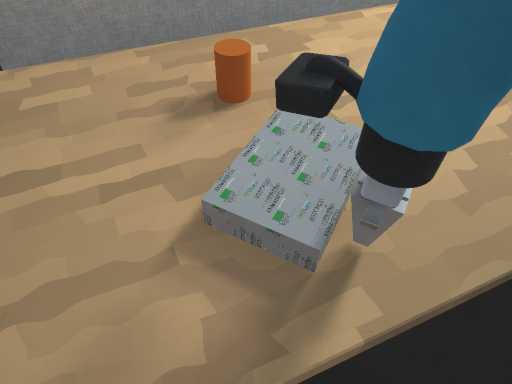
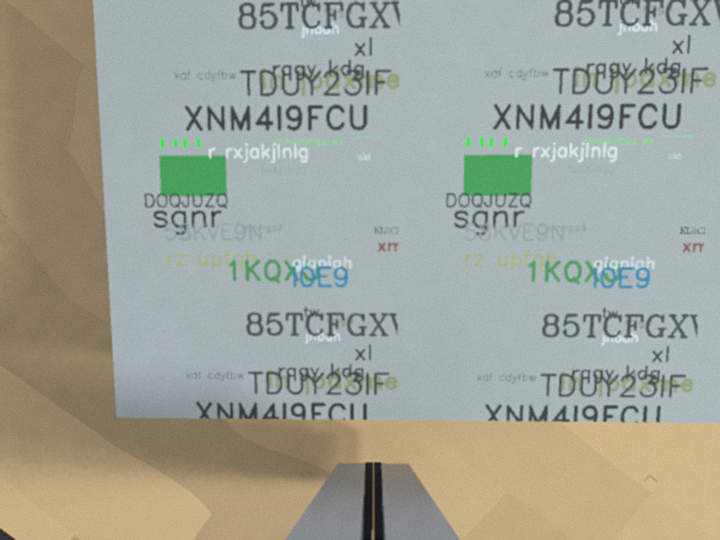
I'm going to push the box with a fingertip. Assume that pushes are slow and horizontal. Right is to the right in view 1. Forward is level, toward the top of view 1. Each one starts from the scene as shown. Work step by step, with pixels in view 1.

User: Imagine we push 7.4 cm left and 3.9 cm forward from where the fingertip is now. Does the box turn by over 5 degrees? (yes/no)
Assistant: Center of mass: [295, 174]
Path: [362, 237] to [285, 206]
Looking along the push, its line passes 4.1 cm left of the center of mass.
Pushing on the left turns it clockwise.
Answer: yes

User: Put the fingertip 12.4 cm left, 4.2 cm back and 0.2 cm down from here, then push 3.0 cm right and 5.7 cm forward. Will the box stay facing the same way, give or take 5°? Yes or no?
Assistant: Center of mass: [295, 174]
Path: [234, 276] to [266, 225]
The line of the push goes through the center of mass.
That leaves almost no lever to turn it.
Answer: Yes
